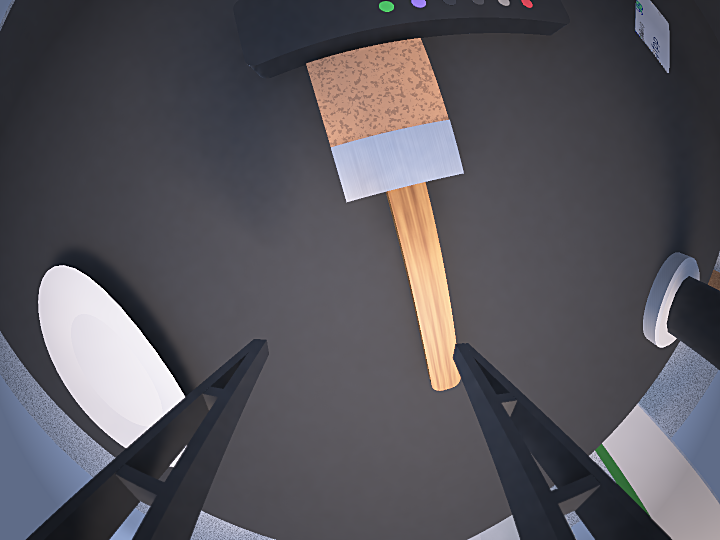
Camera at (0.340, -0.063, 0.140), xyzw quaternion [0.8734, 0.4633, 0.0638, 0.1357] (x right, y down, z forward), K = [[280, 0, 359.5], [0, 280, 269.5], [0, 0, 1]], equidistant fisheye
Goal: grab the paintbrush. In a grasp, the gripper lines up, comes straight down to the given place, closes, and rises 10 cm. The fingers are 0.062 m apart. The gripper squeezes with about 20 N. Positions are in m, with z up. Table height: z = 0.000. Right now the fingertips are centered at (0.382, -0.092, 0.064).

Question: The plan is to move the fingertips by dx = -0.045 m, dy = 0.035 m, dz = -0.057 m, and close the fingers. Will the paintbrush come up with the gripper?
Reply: No.

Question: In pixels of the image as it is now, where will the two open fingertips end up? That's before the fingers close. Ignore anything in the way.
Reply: (304, 173) and (435, 176)
